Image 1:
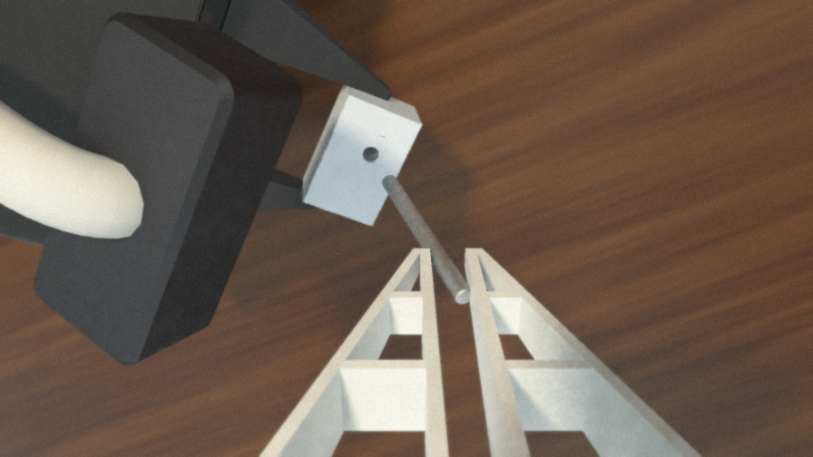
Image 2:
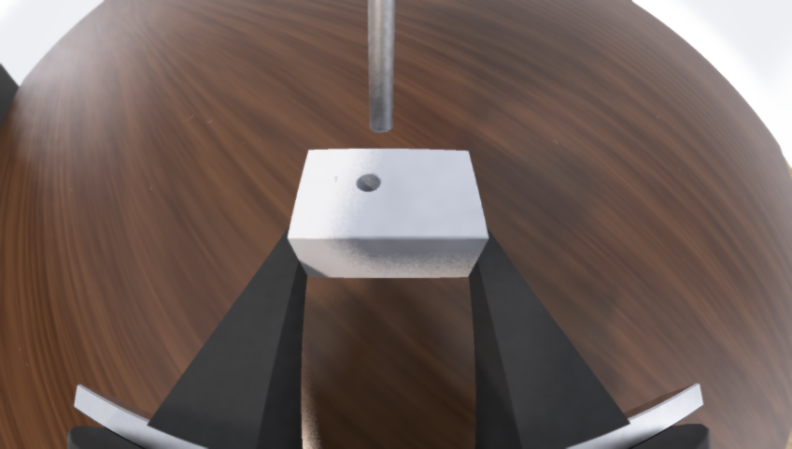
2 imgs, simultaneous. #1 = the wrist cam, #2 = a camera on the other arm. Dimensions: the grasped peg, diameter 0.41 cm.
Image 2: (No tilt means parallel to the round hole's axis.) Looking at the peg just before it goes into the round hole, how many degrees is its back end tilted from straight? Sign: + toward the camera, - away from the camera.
-14°
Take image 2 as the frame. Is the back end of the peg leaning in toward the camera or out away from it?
away
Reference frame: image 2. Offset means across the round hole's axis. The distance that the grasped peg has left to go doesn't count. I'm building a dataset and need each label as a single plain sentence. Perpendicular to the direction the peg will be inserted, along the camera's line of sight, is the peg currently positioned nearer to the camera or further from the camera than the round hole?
It is positioned further from the camera.
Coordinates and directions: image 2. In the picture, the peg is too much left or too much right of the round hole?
Too much right
